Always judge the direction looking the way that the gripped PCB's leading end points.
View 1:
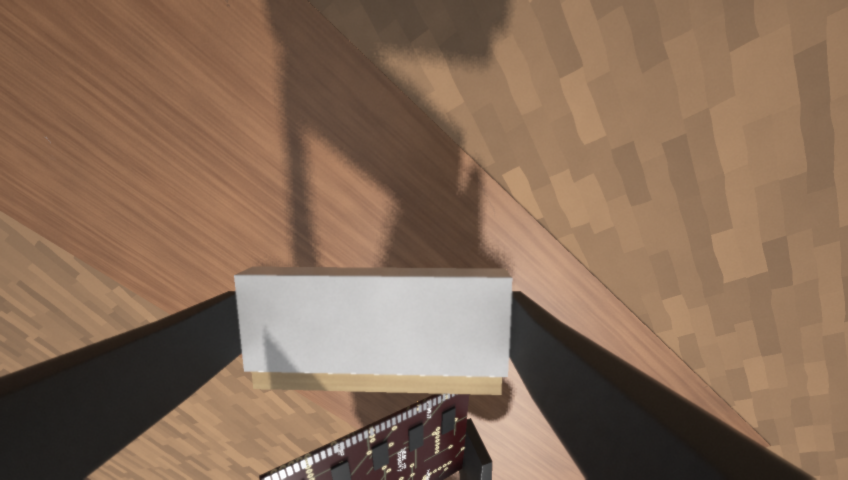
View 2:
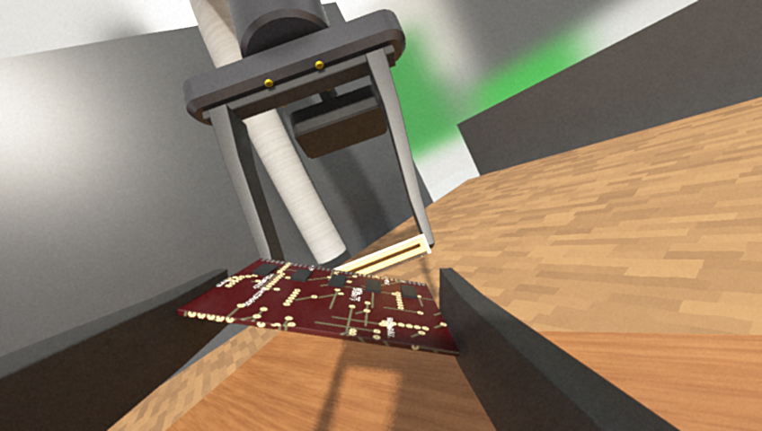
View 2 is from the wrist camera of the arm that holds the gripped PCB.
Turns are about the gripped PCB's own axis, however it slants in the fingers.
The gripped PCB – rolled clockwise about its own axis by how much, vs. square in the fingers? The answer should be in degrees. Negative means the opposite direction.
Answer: 9
